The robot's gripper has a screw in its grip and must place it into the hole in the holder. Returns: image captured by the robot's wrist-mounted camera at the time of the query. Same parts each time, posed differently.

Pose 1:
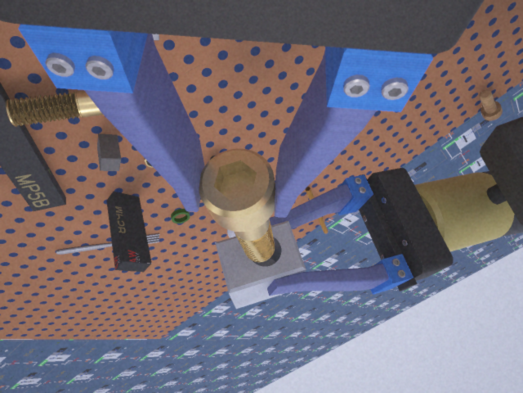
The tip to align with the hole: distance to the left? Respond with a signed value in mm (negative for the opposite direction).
-3.3
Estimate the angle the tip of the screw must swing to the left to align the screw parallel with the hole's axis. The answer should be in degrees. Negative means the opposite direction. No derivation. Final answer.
4.9
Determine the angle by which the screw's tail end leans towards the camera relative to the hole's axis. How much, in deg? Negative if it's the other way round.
0.7
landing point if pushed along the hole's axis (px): (259, 249)
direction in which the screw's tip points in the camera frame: [0.10, 0.40, 0.91]

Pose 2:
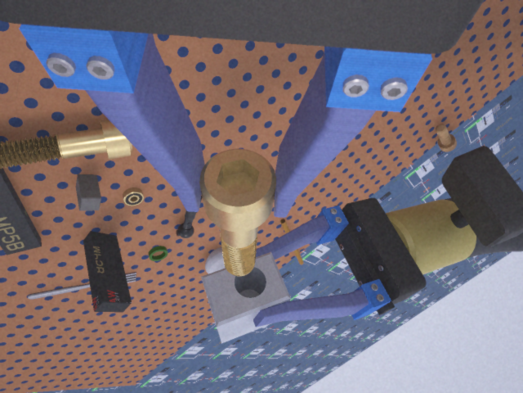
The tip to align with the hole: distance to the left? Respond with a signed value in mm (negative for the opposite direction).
-7.2
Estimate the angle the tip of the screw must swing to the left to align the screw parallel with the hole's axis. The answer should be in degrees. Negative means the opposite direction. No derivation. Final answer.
0.0
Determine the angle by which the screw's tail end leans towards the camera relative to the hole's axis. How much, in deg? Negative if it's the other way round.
0.0
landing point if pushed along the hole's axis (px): (239, 272)
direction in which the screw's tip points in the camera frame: [-0.04, 0.50, 0.87]

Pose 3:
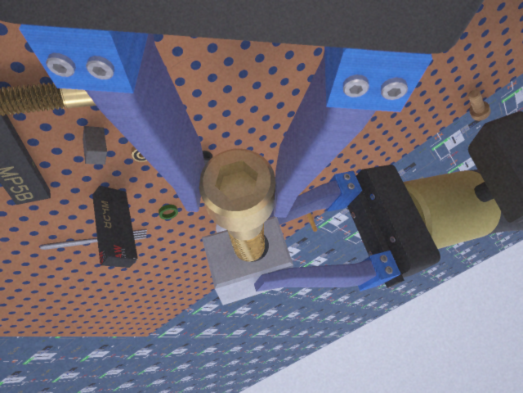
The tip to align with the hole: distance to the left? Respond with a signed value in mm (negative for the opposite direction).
-1.8
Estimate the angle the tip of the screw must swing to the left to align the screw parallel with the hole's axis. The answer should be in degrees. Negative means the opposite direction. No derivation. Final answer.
2.3
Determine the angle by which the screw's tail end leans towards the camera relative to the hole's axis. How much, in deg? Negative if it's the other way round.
0.9
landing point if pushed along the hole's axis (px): (249, 247)
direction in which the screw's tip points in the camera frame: [0.02, 0.40, 0.92]

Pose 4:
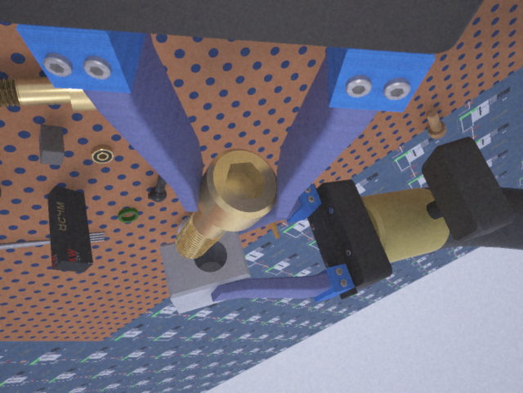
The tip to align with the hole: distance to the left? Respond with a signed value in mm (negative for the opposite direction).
-11.2
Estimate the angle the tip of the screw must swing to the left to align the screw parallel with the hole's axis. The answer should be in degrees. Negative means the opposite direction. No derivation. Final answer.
-15.7
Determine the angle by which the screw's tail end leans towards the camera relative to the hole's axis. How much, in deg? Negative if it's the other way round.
4.2
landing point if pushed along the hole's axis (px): (191, 247)
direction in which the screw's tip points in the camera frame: [-0.39, 0.37, 0.85]

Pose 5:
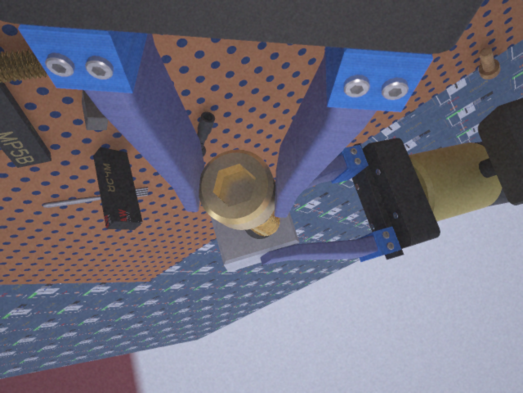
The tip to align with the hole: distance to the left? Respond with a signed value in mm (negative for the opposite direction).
3.6
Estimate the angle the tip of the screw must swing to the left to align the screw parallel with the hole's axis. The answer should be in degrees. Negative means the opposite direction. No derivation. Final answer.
10.0
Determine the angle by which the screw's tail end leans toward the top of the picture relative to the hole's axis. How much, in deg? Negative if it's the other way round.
-2.9
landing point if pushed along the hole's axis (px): (265, 221)
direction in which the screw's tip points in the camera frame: [0.14, 0.21, 0.97]

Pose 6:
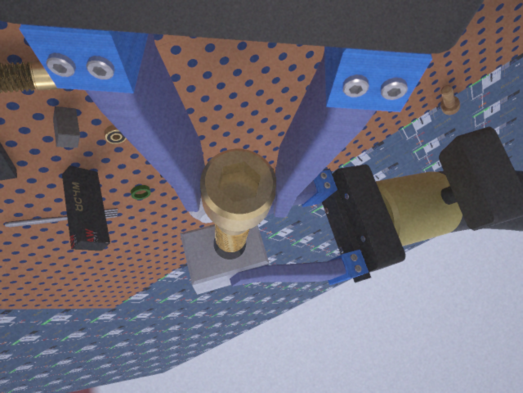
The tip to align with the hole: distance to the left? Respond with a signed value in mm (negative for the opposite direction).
0.3
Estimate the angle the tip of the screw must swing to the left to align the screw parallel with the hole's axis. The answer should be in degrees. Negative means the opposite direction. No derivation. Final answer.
0.0
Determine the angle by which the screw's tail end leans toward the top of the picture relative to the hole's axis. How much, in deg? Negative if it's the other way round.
0.0
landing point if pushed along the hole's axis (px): (230, 239)
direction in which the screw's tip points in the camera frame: [-0.11, 0.33, 0.94]

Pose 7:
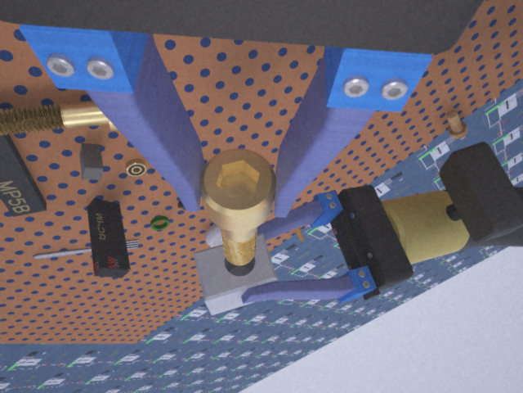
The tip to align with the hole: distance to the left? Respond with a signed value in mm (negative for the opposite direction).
0.0
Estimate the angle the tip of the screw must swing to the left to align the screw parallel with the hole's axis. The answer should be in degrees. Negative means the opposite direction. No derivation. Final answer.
0.0
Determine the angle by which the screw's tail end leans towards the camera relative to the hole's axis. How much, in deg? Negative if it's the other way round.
0.0
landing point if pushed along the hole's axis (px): (239, 260)
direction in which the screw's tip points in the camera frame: [-0.05, 0.43, 0.90]

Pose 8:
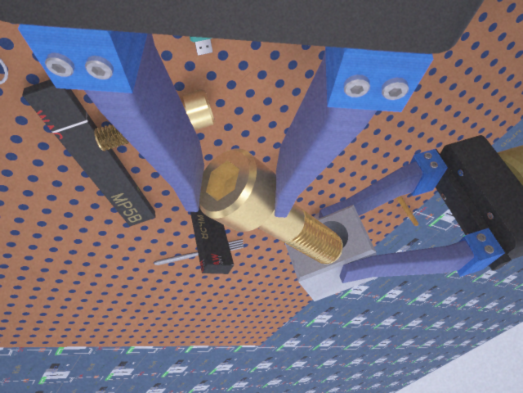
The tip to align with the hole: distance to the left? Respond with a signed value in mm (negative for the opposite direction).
-4.2
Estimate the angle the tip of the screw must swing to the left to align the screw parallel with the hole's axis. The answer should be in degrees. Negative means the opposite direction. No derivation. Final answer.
17.8
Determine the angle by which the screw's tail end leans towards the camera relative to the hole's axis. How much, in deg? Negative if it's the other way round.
-6.0
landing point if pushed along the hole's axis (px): (330, 255)
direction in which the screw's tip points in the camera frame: [0.57, 0.38, 0.73]
